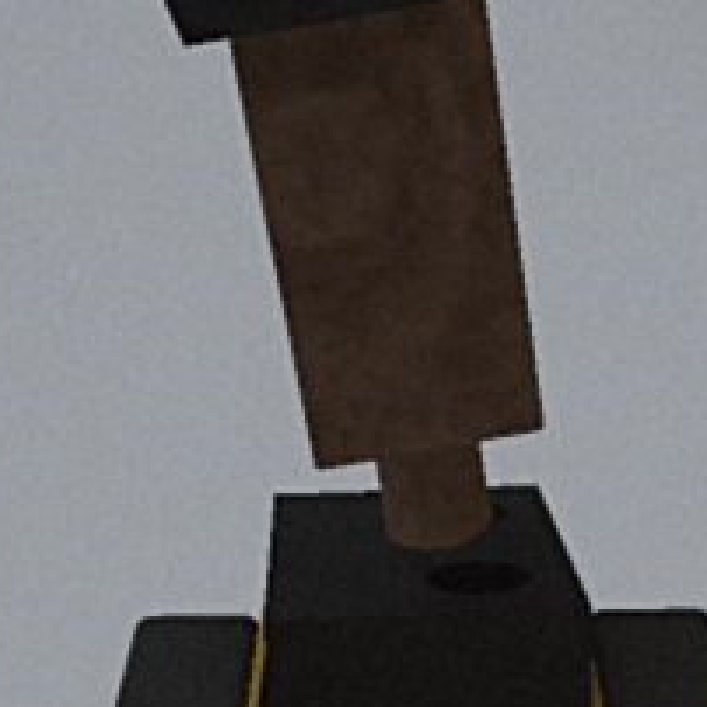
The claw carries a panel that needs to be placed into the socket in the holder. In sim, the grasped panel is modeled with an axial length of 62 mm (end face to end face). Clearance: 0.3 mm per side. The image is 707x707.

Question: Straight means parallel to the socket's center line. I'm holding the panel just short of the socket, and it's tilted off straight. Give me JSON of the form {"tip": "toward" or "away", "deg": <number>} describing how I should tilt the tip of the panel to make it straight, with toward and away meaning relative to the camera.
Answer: {"tip": "toward", "deg": 9}
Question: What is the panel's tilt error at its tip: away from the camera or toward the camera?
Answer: The tip is off by 9° away from the camera.
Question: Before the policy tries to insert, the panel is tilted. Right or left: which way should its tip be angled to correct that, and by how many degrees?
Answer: Left, 8 degrees
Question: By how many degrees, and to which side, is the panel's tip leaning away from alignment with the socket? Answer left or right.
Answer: 8 degrees, right
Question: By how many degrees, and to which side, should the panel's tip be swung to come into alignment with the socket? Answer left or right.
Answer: 8 degrees, left
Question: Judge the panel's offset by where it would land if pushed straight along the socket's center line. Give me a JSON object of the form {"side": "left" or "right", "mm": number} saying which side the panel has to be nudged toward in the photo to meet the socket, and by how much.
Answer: {"side": "right", "mm": 3.0}
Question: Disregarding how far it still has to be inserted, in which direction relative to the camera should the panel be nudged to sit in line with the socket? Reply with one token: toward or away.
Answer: away
